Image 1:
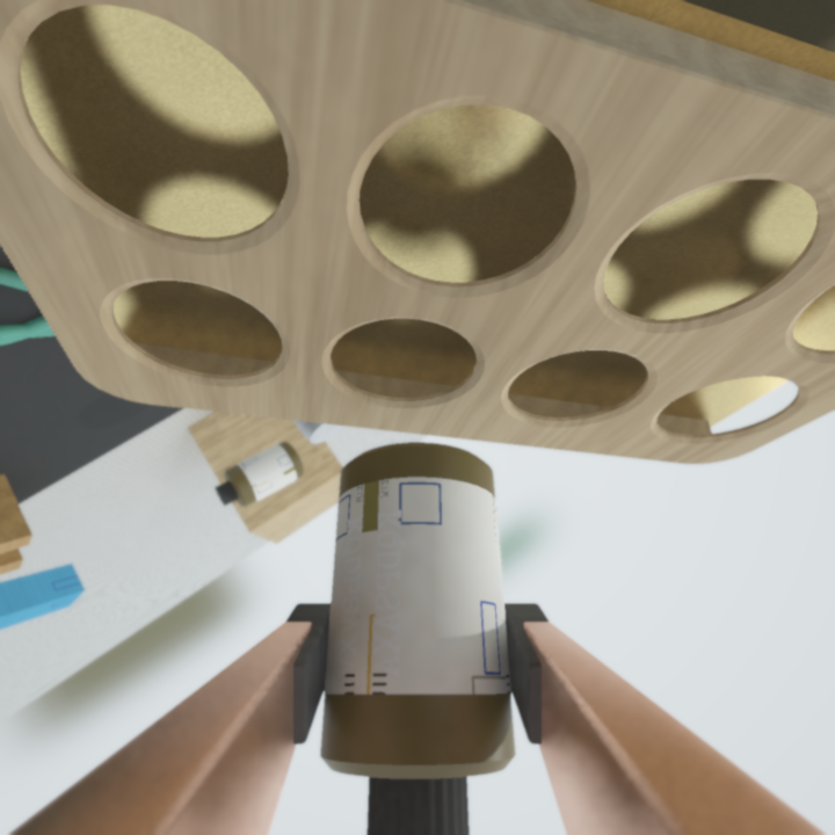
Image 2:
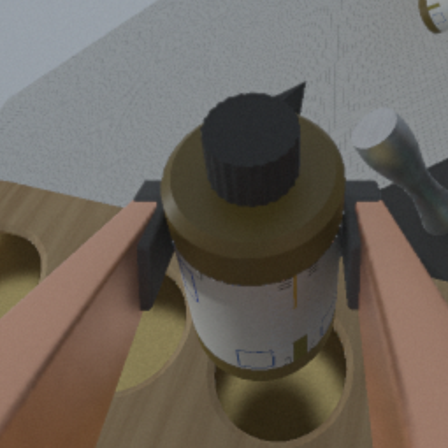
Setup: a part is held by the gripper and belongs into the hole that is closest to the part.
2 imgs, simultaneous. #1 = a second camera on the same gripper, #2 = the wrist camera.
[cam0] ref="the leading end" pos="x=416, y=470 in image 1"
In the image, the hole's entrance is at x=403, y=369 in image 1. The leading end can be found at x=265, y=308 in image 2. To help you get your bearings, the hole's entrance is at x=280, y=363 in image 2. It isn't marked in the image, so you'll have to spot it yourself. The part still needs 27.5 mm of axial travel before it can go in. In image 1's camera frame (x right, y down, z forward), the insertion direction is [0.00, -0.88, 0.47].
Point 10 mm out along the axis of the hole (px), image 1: x=403, y=402
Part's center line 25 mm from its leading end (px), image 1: x=417, y=577
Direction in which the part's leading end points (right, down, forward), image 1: [0.00, -0.88, 0.47]
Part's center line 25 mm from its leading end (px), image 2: x=261, y=258
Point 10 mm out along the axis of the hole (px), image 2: x=280, y=348
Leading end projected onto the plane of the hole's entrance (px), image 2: x=269, y=352
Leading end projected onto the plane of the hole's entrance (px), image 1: x=417, y=375
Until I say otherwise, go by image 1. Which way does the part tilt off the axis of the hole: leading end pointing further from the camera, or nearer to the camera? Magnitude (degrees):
0°
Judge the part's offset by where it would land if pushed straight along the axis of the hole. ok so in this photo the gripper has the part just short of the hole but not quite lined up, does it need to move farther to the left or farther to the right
farther to the left
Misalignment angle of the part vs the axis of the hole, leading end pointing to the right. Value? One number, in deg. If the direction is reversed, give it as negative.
0
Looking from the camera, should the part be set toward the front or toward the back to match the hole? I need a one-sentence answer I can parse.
It should be set toward the front.
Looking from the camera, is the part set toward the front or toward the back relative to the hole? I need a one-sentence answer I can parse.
It is set toward the back.
